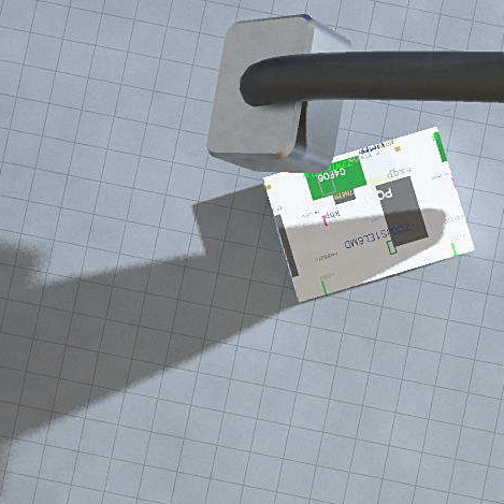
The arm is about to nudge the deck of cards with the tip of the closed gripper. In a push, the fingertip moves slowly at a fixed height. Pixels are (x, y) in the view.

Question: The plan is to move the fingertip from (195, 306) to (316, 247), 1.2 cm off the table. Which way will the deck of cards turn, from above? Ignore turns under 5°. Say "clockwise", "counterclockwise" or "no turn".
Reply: no turn
